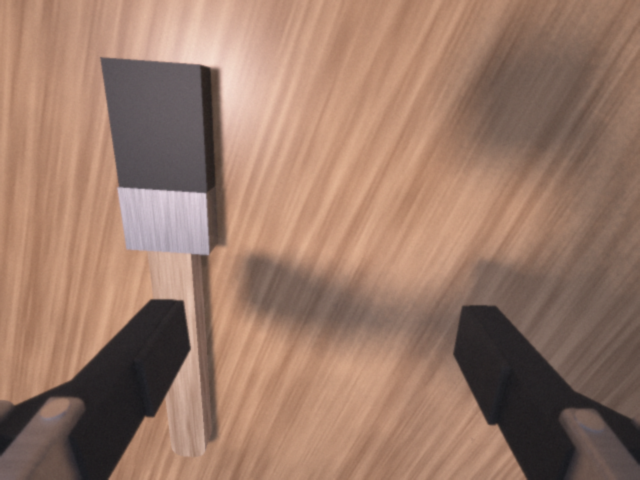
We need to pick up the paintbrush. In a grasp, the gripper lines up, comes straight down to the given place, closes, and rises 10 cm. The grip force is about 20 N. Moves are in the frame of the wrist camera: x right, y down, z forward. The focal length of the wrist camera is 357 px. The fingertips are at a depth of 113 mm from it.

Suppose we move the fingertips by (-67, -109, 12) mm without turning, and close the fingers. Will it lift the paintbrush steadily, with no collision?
No.

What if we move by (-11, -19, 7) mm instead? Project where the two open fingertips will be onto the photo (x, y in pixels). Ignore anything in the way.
(163, 263) and (415, 268)

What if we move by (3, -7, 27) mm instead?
(222, 291) and (439, 296)
